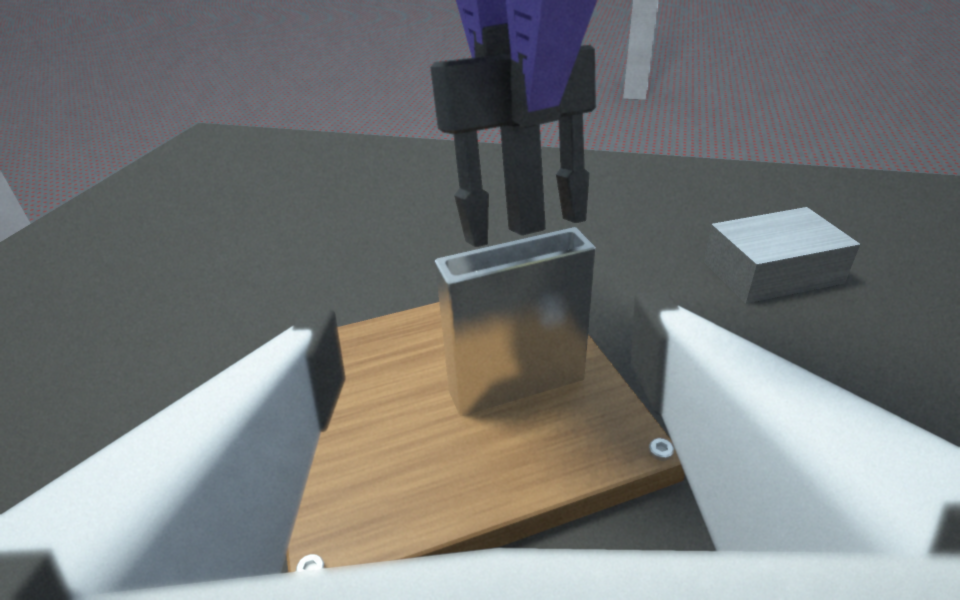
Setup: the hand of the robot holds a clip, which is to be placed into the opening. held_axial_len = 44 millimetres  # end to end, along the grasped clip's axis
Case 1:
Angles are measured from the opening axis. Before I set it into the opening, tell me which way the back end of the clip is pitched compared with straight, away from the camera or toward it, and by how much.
Away from the camera by 14°
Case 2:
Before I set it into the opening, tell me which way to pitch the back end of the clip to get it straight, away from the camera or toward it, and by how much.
Toward the camera by 14°
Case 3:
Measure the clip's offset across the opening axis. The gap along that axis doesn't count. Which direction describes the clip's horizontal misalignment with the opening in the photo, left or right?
Right
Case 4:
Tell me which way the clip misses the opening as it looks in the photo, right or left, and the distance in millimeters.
Right, 3 millimeters
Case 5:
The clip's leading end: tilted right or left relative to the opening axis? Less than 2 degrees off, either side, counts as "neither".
Right
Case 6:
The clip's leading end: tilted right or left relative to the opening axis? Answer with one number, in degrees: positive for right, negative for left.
4
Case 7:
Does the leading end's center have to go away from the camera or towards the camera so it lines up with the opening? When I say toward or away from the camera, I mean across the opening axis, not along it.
Towards
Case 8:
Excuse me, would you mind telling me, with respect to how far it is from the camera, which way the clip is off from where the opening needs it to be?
Too far from the camera
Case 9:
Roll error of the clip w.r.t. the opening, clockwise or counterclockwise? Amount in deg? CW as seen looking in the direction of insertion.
7 degrees counterclockwise
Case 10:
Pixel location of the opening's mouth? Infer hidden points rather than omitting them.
x=515, y=252
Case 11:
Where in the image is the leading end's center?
x=527, y=230
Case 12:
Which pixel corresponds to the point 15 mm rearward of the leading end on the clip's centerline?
x=523, y=174
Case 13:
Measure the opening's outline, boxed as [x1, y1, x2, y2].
[443, 230, 586, 276]
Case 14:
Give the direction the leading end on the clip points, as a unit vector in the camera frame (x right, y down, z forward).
[0.10, 0.91, 0.40]
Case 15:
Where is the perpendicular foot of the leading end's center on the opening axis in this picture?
x=515, y=233
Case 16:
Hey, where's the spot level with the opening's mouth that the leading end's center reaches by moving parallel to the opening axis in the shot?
x=526, y=250
